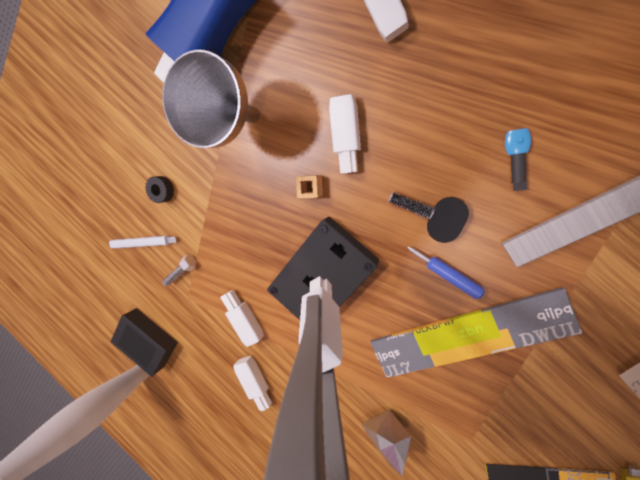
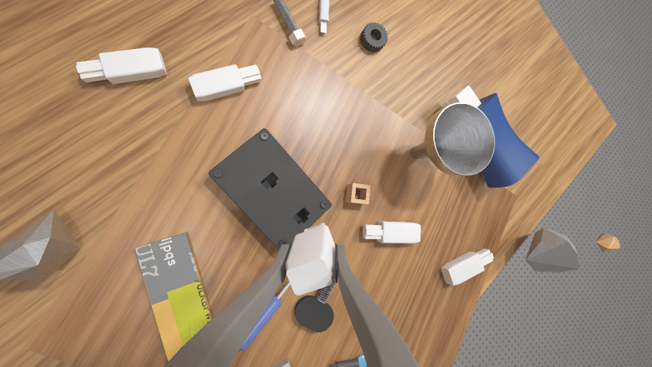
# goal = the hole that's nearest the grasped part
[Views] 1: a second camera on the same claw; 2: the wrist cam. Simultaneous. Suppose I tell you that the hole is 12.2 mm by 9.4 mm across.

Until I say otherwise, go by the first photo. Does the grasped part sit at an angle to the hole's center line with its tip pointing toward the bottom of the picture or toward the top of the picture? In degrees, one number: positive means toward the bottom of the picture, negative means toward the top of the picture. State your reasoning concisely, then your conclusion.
Tip at (320, 286)
10 mm back along its center line: (320, 296)
If it were straight, that would be at (315, 292)
The difference has a component of 3.9 px toward the bottom of the picture
At about 1.73 px/mm, that's 3.9 / 1.73 = 2.3 mm
Its tail end leans asin(2.3 / 10) = 13° that way, so its tip points toward the top of the picture
Answer: -13
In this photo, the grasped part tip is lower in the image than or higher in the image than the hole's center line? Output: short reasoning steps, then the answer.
Tip at (320, 286), hole at (338, 250)
Gap along the axis ≈ 64.9 mm
Pushed straight in, it lands at (345, 254)
Its miss has a component of 2.9 px toward the bottom of the picture
Scale that way ≈ 1.27 px/mm
Offset = 2.9 / 1.27 = 2.3 mm
Answer: lower
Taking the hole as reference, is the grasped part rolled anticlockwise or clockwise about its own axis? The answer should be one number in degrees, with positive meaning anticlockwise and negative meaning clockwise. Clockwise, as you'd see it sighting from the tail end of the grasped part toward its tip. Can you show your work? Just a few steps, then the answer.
Across its tip, its midline runs from (314, 289) to (327, 282)
Matched to the hole, that would run from (316, 291) to (325, 280)
So it's rolled about 21° clockwise
Answer: -21
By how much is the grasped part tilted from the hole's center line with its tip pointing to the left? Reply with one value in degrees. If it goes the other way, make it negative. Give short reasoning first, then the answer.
Tip at (320, 286)
10 mm back along its center line: (320, 296)
If it were straight, that would be at (315, 292)
The difference has a component of 5.1 px to the right
At about 1.79 px/mm, that's 5.1 / 1.79 = 2.8 mm
Its tail end leans asin(2.8 / 10) = 16° that way, so its tip points to the left
Answer: 16
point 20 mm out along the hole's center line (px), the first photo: (331, 258)
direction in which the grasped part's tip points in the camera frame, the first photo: [0.00, -0.46, 0.89]
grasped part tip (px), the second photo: (316, 231)
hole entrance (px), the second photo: (301, 215)
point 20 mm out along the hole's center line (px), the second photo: (306, 216)
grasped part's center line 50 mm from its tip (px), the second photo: (309, 275)
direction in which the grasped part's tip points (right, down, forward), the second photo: [0.00, -0.17, 0.99]
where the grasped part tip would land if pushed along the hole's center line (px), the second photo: (297, 223)
